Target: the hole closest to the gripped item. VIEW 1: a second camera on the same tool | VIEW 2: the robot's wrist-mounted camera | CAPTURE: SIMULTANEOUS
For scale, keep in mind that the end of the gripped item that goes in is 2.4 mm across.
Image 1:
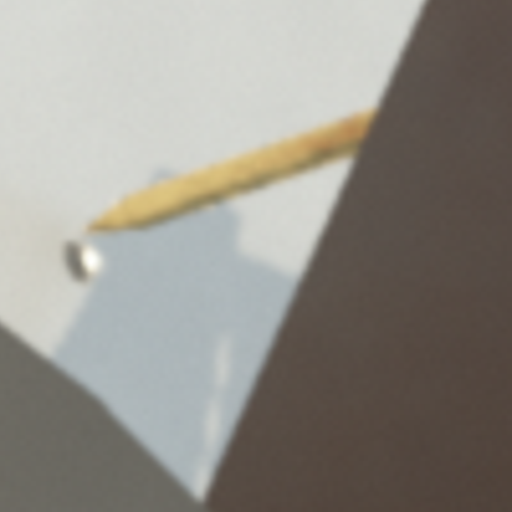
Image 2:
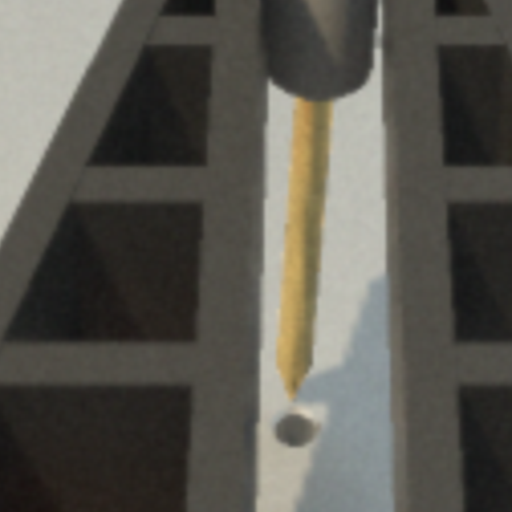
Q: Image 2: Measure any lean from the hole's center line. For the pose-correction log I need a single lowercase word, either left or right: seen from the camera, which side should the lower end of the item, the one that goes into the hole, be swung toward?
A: right
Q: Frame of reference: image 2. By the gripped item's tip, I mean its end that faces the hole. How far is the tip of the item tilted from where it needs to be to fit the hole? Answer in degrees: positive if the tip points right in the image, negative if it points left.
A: -2.3°
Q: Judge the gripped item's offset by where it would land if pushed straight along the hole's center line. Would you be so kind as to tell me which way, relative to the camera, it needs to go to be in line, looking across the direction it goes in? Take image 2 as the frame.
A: Toward the camera
